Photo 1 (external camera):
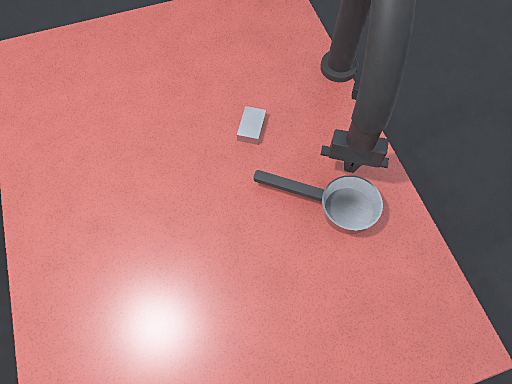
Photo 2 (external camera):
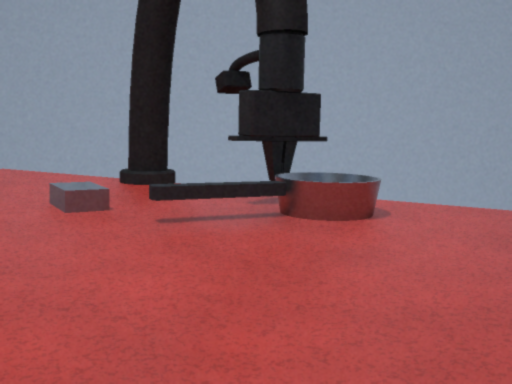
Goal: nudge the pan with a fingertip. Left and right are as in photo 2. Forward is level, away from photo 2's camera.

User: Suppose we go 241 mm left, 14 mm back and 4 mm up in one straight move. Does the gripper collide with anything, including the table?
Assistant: No
